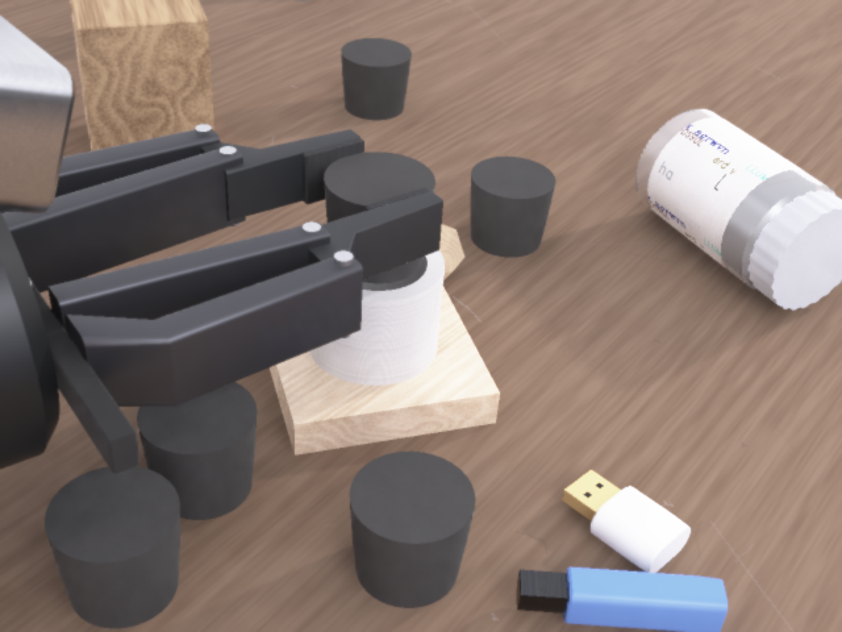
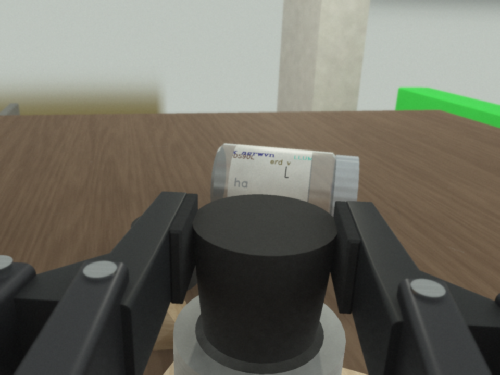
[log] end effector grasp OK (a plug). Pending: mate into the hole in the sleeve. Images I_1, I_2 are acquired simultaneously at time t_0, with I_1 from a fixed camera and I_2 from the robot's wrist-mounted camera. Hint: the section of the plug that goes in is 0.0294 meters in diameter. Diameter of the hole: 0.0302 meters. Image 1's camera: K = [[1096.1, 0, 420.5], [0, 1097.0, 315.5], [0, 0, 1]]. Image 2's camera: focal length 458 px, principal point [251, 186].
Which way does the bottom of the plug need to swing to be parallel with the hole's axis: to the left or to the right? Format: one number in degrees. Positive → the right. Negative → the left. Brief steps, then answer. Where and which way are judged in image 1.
Bottom at [376, 257]
20 mm back along its center line: [379, 198]
If it were straight, that would be at [379, 198]
The difference has a component of 0.3 px to the left
At about 3.54 px/mm, that's 0.3 / 3.54 = 0.1 mm
Its top leans asin(0.1 / 20) = 0° that way
Answer: 0

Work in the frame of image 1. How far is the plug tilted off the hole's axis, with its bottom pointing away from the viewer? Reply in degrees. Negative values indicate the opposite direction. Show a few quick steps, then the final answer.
Bottom at [376, 257]
20 mm back along its center line: [379, 198]
If it were straight, that would be at [379, 198]
The difference has a component of 0.2 px away from the viewer
At about 1.82 px/mm, that's 0.2 / 1.82 = 0.1 mm
Its top leans asin(0.1 / 20) = 0° that way
Answer: 0
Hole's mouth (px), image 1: [376, 261]
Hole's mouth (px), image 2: [259, 327]
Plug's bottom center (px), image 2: [259, 323]
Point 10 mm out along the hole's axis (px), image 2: [261, 291]
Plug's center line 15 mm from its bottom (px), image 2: [262, 267]
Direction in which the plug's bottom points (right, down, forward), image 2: [-0.04, 0.94, 0.35]
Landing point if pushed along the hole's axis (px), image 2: [259, 327]
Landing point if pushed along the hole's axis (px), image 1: [376, 261]
